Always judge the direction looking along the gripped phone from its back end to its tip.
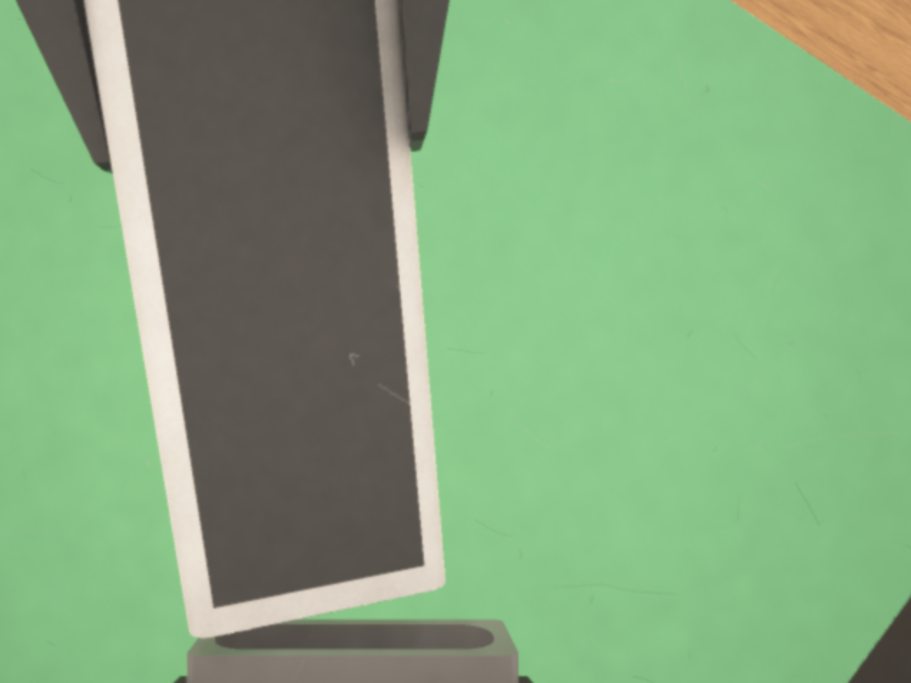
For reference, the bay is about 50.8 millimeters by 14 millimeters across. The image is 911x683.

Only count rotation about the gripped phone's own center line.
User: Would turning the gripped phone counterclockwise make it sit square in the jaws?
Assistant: No
